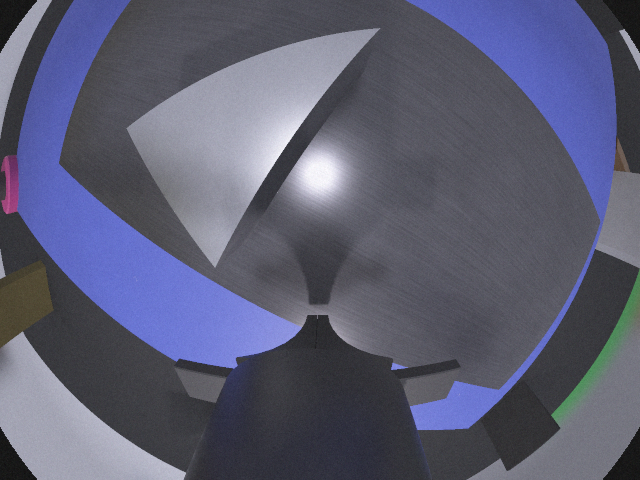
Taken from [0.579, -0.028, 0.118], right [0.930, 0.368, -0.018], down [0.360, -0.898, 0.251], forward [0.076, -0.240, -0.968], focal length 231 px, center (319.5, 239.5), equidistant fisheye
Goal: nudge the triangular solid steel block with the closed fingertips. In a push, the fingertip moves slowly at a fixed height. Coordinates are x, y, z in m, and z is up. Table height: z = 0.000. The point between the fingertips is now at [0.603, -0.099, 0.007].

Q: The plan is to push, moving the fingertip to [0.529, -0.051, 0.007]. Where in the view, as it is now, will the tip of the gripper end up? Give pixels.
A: [216, 192]

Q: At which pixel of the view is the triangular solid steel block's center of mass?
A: [241, 138]

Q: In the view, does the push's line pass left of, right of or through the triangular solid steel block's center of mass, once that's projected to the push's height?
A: Left of it

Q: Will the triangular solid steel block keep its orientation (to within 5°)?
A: No

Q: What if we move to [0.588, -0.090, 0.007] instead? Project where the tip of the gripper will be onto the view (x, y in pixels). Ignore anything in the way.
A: [297, 298]

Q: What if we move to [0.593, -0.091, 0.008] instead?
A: [305, 303]

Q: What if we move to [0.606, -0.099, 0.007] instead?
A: [321, 320]

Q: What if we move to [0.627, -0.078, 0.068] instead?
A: [399, 388]
